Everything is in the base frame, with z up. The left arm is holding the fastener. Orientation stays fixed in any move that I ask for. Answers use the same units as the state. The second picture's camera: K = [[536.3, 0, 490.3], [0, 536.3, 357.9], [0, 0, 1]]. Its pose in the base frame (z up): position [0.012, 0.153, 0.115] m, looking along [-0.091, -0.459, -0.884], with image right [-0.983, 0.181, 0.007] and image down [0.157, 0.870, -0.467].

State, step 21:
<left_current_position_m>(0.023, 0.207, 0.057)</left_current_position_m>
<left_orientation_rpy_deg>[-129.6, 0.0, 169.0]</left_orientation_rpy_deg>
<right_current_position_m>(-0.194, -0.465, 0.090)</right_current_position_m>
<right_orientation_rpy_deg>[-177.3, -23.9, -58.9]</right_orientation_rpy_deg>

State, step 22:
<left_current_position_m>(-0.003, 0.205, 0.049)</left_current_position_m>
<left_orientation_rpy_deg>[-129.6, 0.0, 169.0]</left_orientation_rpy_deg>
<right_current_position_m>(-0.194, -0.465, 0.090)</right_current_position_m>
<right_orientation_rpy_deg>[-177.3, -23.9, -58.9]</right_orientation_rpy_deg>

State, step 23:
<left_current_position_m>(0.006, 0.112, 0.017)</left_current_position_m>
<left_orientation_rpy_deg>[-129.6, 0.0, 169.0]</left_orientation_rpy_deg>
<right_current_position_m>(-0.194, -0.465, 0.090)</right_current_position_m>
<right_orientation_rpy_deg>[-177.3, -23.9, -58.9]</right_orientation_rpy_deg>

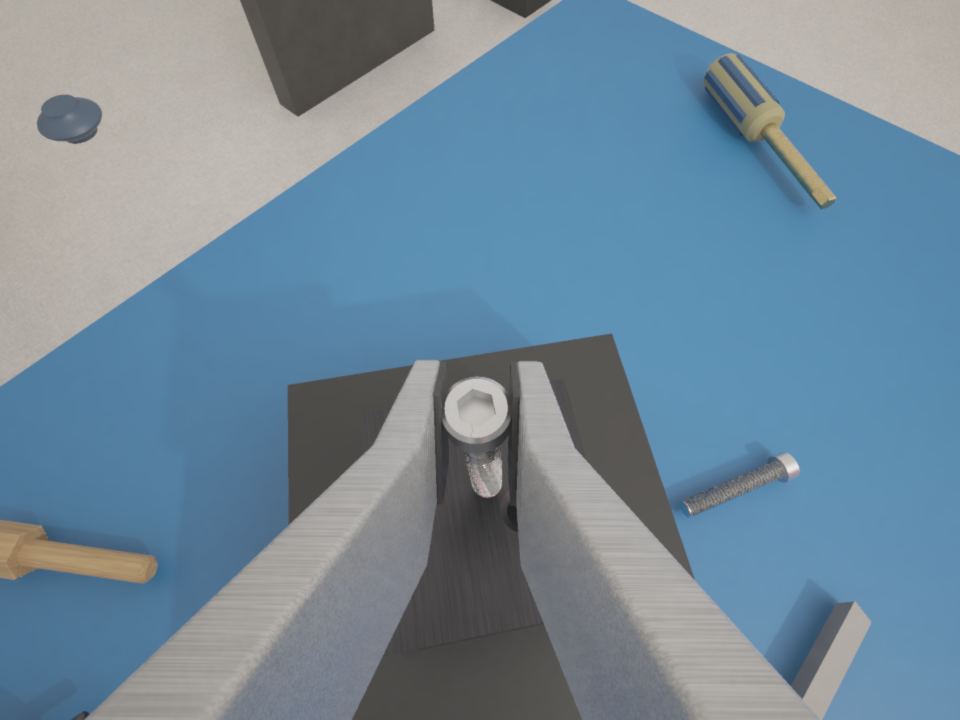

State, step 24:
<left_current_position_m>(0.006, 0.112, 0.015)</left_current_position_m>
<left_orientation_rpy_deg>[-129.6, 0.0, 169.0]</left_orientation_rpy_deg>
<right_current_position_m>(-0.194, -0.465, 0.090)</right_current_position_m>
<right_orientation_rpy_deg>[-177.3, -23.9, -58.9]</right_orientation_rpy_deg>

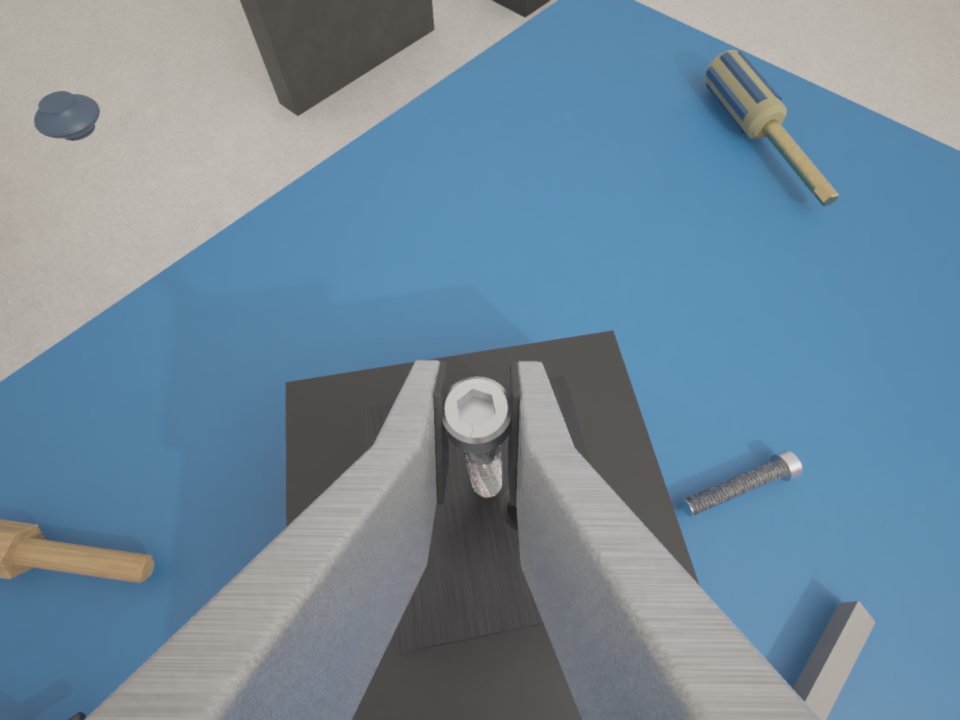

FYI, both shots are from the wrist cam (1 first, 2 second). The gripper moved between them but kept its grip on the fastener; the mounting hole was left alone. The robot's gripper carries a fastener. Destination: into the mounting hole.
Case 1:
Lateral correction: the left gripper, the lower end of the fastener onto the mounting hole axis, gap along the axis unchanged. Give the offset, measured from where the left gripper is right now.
(-0.008, 0.007, 0.000)
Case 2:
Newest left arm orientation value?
[-129.6, 0.0, 169.0]
